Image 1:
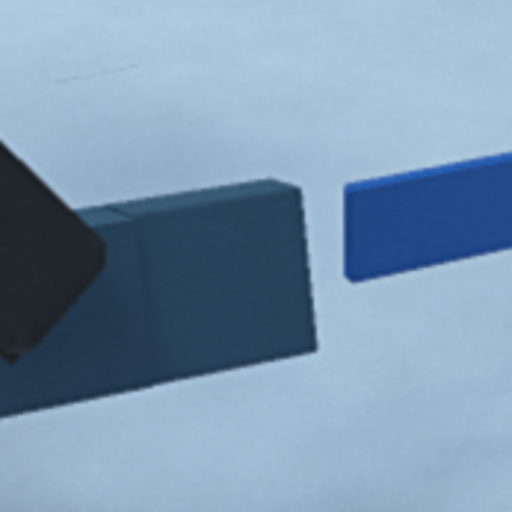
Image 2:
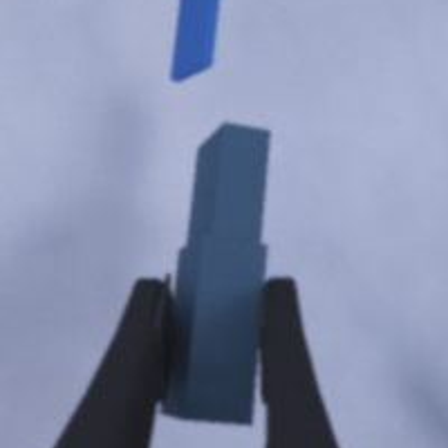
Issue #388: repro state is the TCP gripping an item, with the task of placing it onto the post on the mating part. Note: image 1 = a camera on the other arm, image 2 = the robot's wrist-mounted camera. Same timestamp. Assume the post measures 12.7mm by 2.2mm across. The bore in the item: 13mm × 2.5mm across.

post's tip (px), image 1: [344, 235]
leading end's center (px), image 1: [295, 264]
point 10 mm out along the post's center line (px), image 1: [269, 250]
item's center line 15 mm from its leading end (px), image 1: [171, 287]
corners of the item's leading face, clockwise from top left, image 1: [271, 176], [302, 186], [319, 353], [288, 338]
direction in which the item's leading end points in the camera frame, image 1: [0.85, -0.19, 0.49]
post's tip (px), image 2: [190, 75]
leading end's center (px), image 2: [232, 139]
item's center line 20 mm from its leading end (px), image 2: [221, 245]
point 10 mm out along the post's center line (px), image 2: [184, 126]
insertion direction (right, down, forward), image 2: [0.09, -0.96, 0.28]
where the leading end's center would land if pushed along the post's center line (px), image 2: [237, 84]
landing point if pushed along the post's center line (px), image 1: [379, 246]
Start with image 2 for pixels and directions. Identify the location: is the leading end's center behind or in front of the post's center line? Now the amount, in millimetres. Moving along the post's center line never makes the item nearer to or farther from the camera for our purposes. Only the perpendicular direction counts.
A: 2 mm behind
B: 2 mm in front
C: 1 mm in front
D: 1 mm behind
A
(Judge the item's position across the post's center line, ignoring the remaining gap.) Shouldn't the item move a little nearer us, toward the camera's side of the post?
Yes
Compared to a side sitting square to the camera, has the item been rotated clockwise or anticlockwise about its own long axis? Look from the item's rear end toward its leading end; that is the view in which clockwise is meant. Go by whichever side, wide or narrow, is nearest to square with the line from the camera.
clockwise
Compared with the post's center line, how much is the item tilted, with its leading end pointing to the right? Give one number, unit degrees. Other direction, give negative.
0
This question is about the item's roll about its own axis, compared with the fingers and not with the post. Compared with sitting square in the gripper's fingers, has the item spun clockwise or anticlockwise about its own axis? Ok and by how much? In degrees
clockwise, 19 degrees
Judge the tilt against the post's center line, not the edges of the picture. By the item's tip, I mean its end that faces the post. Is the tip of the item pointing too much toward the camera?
No
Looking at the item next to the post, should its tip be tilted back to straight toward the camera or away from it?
Its tip should be tilted back toward the camera.
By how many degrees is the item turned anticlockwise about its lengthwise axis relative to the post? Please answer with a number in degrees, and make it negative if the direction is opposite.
+16
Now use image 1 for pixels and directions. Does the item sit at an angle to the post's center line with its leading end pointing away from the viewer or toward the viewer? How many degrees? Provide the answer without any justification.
0 degrees
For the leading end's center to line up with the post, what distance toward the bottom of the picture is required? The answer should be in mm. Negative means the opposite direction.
-2
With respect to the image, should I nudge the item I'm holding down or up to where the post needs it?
up
